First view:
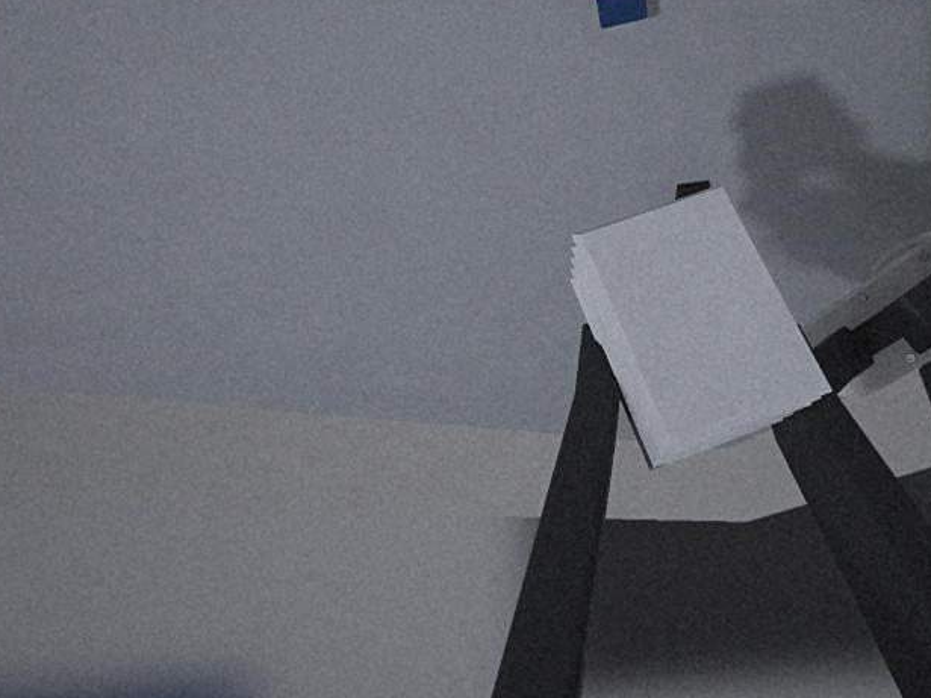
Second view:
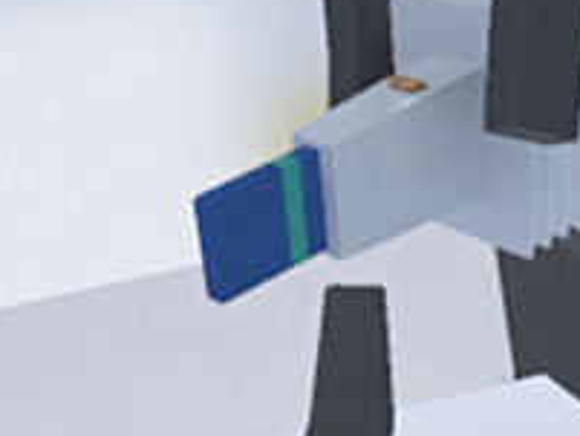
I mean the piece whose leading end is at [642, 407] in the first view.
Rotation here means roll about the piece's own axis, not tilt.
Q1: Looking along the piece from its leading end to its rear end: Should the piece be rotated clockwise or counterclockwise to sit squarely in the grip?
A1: counterclockwise
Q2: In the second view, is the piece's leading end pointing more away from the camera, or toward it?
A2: toward
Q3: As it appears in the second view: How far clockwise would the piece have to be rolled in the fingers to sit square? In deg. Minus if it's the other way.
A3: -21
